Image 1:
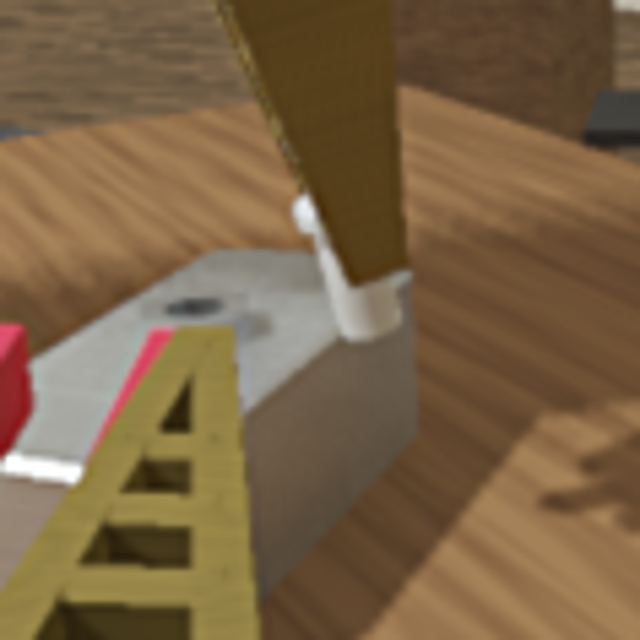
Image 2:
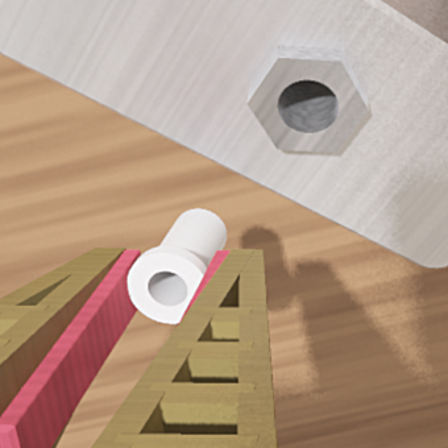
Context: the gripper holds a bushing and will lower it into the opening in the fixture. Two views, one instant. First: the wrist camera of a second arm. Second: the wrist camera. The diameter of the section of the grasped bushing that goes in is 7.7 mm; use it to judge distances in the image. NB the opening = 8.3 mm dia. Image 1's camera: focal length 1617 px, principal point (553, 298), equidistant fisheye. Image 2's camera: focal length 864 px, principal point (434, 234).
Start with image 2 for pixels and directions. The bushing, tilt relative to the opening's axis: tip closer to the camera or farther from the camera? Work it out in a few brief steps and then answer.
Tip at (200, 232)
10 mm back along its center line: (182, 263)
If it were straight, that would be at (192, 277)
The difference has a component of 11.2 px closer to the camera
At about 5.46 px/mm, that's 11.2 / 5.46 = 2.1 mm
Its back end leans asin(2.1 / 10) = 12° that way, so its tip points farther from the camera
Answer: Farther
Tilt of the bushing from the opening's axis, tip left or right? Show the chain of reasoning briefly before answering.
Tip at (200, 232)
10 mm back along its center line: (182, 263)
If it were straight, that would be at (192, 277)
The difference has a component of 11.1 px left
At about 7.51 px/mm, that's 11.1 / 7.51 = 1.5 mm
Its back end leans asin(1.5 / 10) = 9° that way, so its tip points right
Answer: Right
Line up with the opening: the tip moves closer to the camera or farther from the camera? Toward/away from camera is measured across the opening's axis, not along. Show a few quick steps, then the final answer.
Image 2: tip at (200, 232), opening at (308, 107)
Image 1: tip at (371, 323), opening at (195, 307)
Let g be the gap along the axis, d the offset away from image 2's camera, and s the offset to the right in image 2
s ≈ -12.7 mm
In image 2 it looks 19.3 mm out along the axis: 0.5 g + 0.86 d + 0.09 s = 19.3
In image 1 it looks -3.7 mm out along the axis: 0.95 g - 0.03 d + 0.31 s = -3.7
Solving: g = 1.0 mm, d = 23.2 mm
Answer: Closer
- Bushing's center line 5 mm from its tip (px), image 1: (361, 288)
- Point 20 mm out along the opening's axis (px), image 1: (184, 159)
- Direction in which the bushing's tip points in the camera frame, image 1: [0.19, 0.86, 0.47]
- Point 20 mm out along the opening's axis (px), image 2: (305, 192)
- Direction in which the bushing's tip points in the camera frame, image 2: [0.00, -0.42, 0.91]
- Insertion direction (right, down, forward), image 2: [-0.10, -0.62, 0.78]
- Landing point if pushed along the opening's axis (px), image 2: (201, 228)
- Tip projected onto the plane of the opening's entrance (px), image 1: (372, 331)
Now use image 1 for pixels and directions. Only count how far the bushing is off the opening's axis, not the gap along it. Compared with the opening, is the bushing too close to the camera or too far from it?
Too close
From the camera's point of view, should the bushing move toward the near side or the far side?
Toward the far side.
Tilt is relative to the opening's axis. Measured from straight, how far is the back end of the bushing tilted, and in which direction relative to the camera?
8°, toward the camera
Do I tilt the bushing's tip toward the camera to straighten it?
Yes.
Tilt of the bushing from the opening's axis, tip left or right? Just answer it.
Right
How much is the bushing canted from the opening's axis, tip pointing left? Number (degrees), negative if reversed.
-12
